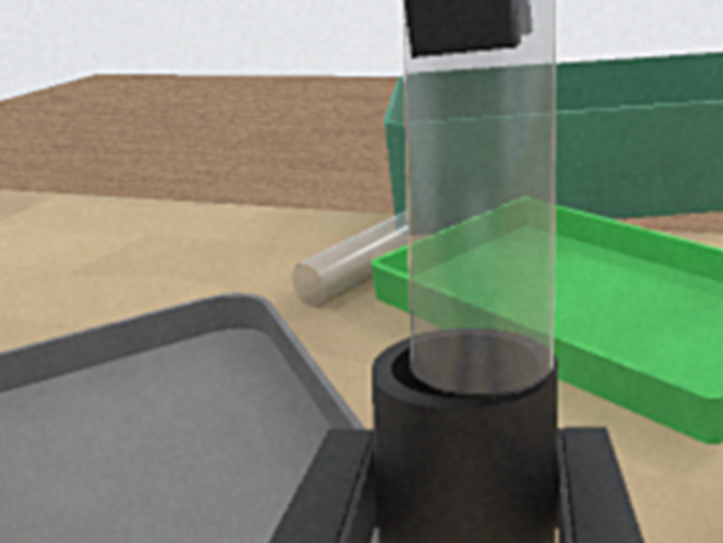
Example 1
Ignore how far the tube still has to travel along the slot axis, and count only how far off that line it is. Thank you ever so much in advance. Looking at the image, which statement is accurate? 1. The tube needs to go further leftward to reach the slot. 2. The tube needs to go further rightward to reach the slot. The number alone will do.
1
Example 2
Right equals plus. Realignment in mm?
-2 mm
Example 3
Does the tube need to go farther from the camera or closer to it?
Farther from the camera, by 2 mm.
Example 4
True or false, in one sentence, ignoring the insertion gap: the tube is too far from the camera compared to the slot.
False, it is not too far from the camera.
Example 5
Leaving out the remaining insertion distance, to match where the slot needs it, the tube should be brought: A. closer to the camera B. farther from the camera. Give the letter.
B
